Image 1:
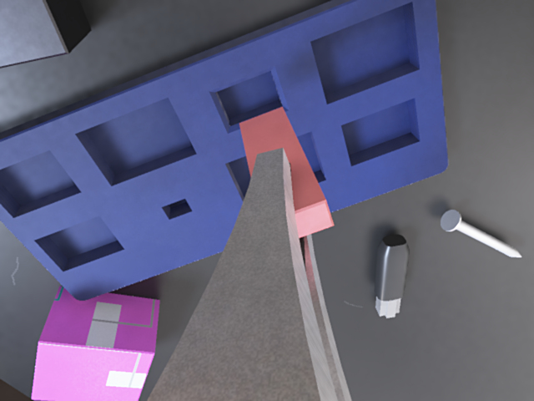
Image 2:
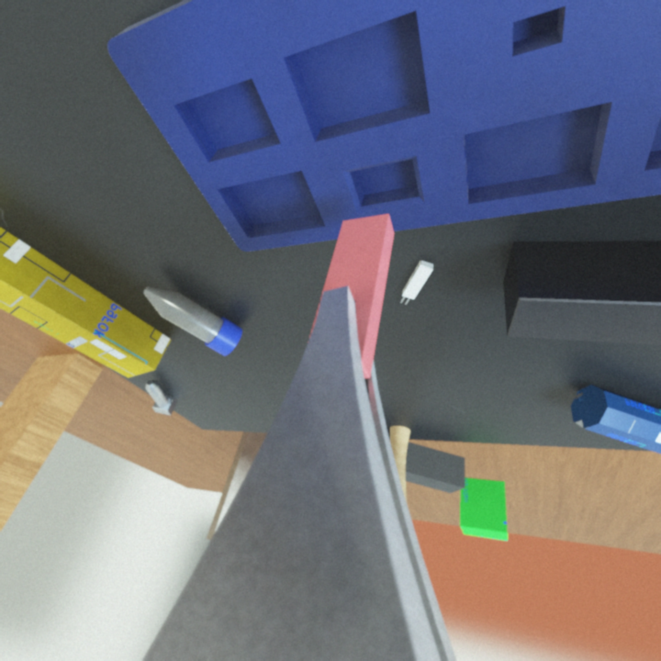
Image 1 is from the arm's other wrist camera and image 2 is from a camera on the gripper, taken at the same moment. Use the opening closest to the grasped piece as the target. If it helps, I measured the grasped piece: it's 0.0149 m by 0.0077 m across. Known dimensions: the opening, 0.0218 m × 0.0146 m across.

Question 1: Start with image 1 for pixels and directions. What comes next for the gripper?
It's lined up and straight, so push it straight in.
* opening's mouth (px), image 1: (250, 101)
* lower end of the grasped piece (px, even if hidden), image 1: (264, 124)
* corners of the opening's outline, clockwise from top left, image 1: (215, 94), (271, 72), (283, 107), (230, 128)
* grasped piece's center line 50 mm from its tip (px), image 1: (295, 215)
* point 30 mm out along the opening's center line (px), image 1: (260, 136)
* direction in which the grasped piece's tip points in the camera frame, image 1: [-0.14, -0.56, 0.82]
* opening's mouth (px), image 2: (384, 187)
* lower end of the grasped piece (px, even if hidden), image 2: (368, 226)
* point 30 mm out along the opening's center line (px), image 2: (372, 245)
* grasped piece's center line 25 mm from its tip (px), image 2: (355, 283)
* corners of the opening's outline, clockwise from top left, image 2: (348, 174), (411, 161), (419, 199), (360, 209)
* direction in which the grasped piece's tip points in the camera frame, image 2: [0.20, -0.80, 0.56]
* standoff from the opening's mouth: 21.6 mm
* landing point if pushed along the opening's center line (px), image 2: (377, 186)
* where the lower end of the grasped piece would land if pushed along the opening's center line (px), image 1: (256, 100)
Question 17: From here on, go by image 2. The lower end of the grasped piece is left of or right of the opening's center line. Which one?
left
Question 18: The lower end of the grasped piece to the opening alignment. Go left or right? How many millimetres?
right, 2.3 mm
